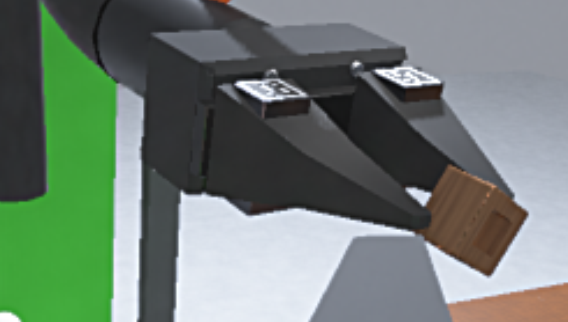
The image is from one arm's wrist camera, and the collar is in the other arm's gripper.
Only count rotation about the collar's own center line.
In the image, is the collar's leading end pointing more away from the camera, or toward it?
toward
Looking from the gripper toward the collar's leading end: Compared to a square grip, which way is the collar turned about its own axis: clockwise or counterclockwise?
counterclockwise
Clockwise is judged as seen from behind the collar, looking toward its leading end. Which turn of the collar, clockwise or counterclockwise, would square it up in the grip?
clockwise
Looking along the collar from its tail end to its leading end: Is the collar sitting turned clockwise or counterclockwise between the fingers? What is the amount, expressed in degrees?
31.8° counterclockwise
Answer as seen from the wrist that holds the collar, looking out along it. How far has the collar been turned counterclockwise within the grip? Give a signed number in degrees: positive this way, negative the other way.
31.8
